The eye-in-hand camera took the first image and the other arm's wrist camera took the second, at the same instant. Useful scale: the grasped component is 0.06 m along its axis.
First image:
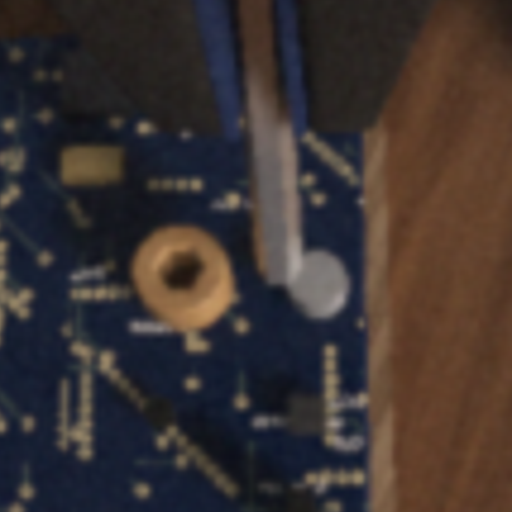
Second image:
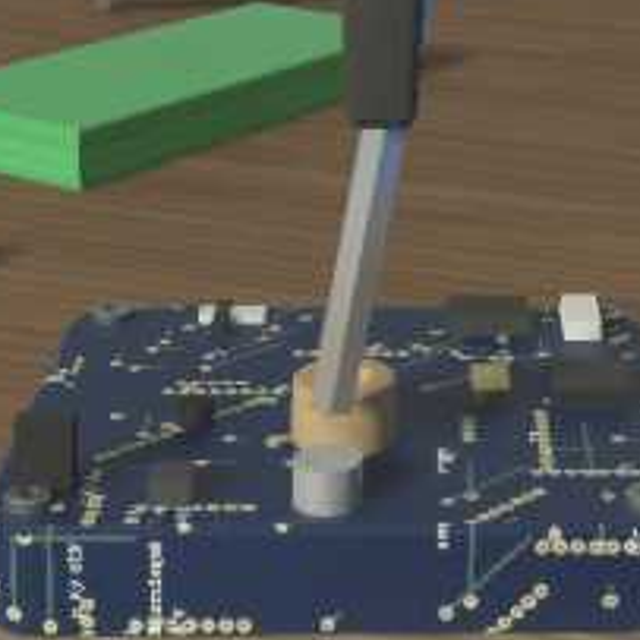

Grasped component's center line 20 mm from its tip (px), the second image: [364, 234]
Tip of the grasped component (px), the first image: [280, 268]
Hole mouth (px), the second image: [344, 375]
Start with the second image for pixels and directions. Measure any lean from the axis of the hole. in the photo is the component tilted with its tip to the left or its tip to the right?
left
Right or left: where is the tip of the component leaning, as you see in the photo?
left
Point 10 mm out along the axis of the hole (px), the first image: [167, 240]
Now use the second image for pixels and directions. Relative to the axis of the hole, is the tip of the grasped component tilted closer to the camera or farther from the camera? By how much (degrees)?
1° farther
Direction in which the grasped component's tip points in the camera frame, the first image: [-0.01, 0.40, 0.92]
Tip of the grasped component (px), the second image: [330, 406]
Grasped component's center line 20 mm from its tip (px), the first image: [272, 181]
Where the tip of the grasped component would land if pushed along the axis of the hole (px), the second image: [330, 420]
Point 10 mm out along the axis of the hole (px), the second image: [345, 293]
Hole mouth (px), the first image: [178, 268]
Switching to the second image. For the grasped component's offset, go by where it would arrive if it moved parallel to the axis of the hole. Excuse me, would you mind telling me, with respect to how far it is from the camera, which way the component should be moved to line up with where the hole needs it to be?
Farther from the camera
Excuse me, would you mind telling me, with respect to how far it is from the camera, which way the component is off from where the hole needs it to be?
Too near the camera
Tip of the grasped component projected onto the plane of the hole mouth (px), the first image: [281, 273]
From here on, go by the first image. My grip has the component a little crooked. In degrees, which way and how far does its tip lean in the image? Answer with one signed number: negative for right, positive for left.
4°
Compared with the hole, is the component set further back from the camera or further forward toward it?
Further forward
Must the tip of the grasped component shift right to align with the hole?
No
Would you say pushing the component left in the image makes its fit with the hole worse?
No
